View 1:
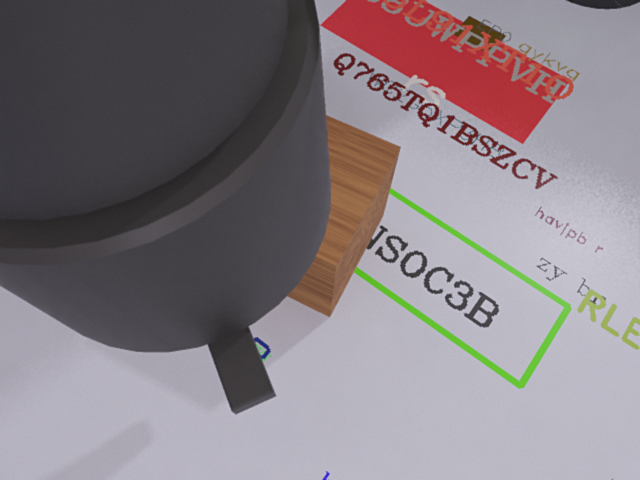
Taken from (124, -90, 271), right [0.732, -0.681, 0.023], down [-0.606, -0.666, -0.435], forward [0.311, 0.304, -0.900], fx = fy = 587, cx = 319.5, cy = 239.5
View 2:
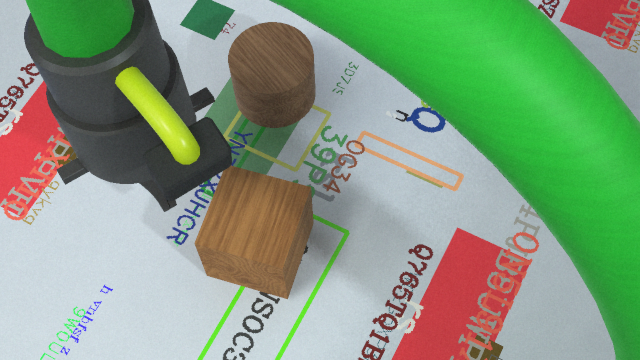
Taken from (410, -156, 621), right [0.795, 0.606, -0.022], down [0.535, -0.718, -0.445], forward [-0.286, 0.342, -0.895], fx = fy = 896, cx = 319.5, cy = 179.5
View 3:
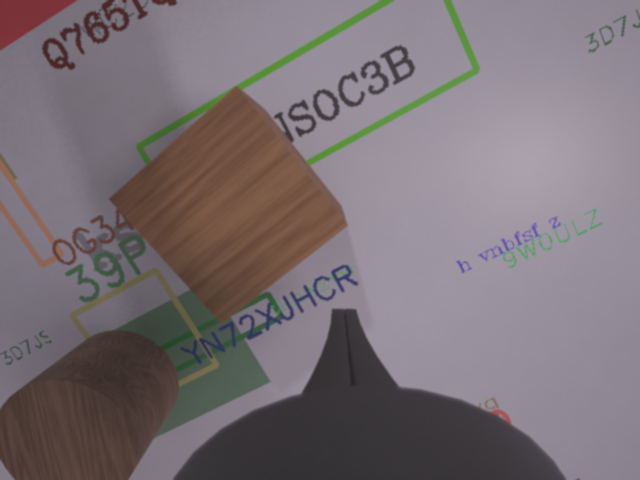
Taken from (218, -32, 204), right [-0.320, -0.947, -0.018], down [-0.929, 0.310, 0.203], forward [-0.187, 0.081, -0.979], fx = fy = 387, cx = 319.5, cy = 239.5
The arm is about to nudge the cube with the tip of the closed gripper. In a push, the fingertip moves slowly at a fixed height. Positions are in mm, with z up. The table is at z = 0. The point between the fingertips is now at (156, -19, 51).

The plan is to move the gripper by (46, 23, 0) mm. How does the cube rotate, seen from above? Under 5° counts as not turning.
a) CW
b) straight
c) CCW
b
